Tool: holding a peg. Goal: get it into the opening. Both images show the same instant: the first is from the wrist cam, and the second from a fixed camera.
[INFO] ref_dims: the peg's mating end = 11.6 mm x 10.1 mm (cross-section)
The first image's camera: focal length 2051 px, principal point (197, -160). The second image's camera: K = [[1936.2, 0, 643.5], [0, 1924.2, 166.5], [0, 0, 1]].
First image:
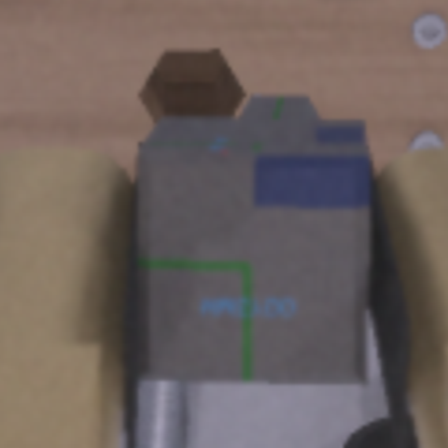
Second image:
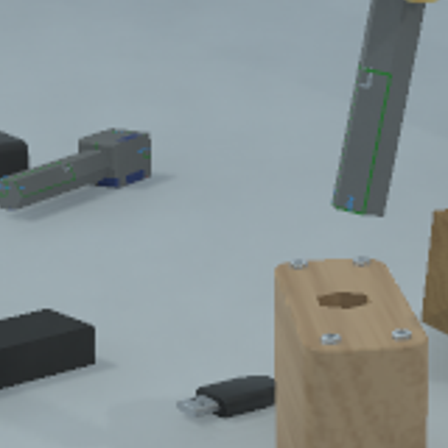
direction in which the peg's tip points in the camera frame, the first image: [0.07, 0.02, 1.00]
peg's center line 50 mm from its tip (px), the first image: (262, 219)
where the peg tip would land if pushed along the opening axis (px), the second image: (357, 312)
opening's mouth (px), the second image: (343, 300)
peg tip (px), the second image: (357, 210)
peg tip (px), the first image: (279, 142)
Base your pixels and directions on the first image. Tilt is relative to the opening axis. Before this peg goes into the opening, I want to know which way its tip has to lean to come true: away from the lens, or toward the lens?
Toward the lens
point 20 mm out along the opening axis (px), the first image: (195, 151)
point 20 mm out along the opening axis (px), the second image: (343, 209)
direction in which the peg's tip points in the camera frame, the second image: [-0.20, 0.98, 0.08]
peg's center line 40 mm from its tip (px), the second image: (394, 20)
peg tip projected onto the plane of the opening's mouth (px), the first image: (268, 81)
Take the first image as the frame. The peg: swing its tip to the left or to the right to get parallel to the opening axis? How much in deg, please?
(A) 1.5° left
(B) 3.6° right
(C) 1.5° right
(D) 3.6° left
D
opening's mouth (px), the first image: (192, 95)
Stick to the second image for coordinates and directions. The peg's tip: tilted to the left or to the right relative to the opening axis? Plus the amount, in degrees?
left, 10.8°
